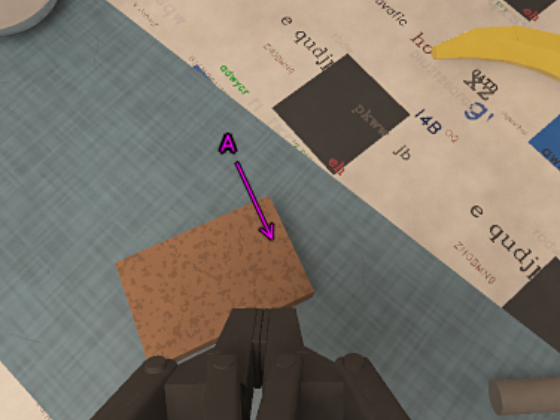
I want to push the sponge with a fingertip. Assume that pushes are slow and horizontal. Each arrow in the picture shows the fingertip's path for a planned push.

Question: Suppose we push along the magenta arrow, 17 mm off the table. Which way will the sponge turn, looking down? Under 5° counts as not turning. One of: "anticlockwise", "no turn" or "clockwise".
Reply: clockwise
